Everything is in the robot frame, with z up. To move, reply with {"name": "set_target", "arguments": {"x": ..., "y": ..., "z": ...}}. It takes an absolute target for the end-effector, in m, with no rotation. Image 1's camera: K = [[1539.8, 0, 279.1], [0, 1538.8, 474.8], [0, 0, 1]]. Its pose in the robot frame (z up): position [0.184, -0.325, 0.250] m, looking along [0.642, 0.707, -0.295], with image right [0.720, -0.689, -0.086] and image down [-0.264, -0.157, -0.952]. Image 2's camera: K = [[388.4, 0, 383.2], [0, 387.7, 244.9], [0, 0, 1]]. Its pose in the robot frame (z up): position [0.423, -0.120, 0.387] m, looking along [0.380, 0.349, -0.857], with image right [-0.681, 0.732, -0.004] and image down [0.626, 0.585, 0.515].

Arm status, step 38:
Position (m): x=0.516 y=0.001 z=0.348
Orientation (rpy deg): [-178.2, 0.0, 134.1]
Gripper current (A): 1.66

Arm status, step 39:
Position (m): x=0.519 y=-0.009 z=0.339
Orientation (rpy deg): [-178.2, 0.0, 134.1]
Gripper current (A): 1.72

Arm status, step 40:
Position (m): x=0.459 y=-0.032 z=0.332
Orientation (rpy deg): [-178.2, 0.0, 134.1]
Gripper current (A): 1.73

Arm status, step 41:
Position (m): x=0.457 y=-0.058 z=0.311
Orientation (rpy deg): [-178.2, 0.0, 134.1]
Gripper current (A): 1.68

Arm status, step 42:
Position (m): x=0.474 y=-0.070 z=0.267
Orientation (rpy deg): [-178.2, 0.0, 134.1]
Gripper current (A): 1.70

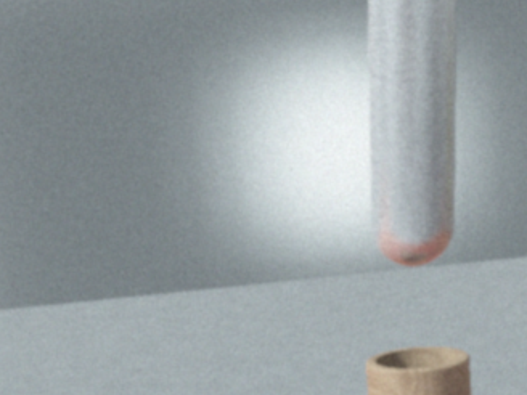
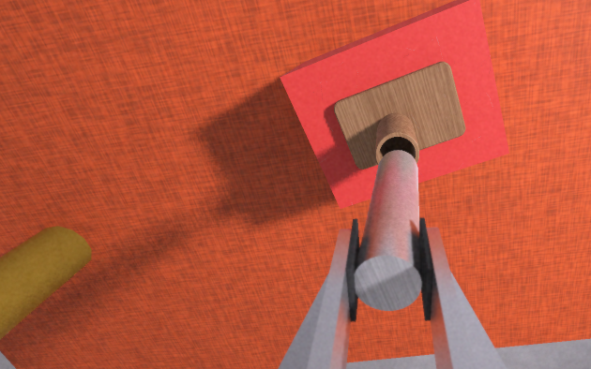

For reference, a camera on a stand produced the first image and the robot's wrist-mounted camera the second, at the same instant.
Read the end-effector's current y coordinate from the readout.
-0.070
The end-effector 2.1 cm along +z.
{"name": "set_target", "arguments": {"x": 0.474, "y": -0.070, "z": 0.288}}
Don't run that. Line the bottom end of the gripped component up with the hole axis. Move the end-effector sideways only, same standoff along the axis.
{"name": "set_target", "arguments": {"x": 0.476, "y": -0.068, "z": 0.267}}
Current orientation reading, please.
[-178.2, 0.0, 134.1]
